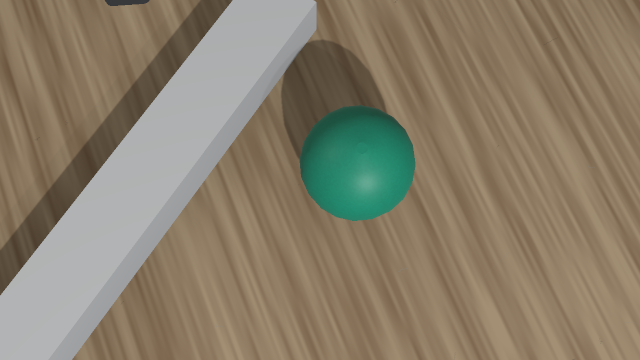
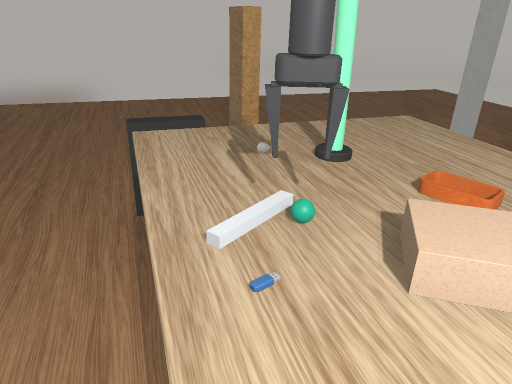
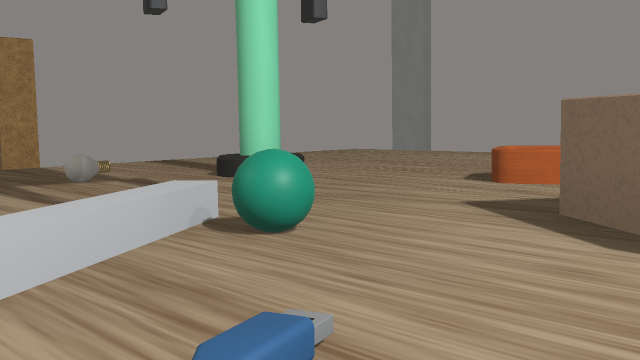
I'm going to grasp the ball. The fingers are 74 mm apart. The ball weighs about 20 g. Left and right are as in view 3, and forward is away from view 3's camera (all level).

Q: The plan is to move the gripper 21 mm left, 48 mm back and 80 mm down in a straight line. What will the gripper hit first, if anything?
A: The ball
